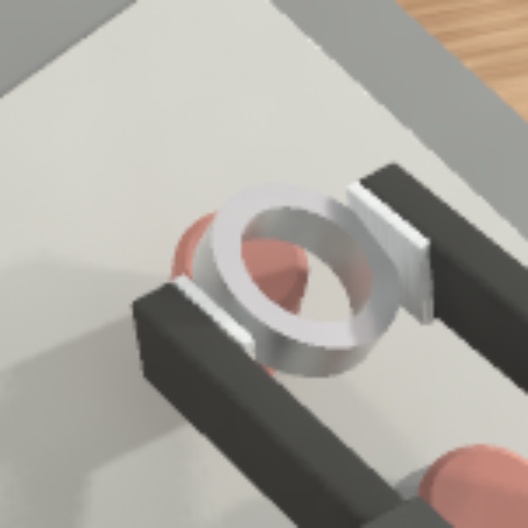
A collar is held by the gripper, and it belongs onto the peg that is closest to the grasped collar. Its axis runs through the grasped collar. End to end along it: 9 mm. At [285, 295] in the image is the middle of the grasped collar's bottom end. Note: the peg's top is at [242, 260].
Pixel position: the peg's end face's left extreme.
[187, 247]
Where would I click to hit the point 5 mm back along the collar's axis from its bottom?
[297, 277]
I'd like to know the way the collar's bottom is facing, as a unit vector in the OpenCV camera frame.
[-0.31, 0.60, 0.74]
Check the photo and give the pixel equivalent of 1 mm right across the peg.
5.8
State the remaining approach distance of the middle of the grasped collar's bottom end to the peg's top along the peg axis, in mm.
10.0 mm
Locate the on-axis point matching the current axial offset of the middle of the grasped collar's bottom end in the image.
[249, 232]
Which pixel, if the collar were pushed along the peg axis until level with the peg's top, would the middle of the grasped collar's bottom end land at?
[278, 323]
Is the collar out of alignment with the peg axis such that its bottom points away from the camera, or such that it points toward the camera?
Toward
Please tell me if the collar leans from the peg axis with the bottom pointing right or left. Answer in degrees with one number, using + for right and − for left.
-14
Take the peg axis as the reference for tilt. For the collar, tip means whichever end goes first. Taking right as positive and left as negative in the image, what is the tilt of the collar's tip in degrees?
-14°
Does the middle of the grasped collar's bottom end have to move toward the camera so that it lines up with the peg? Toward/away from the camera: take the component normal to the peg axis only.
No
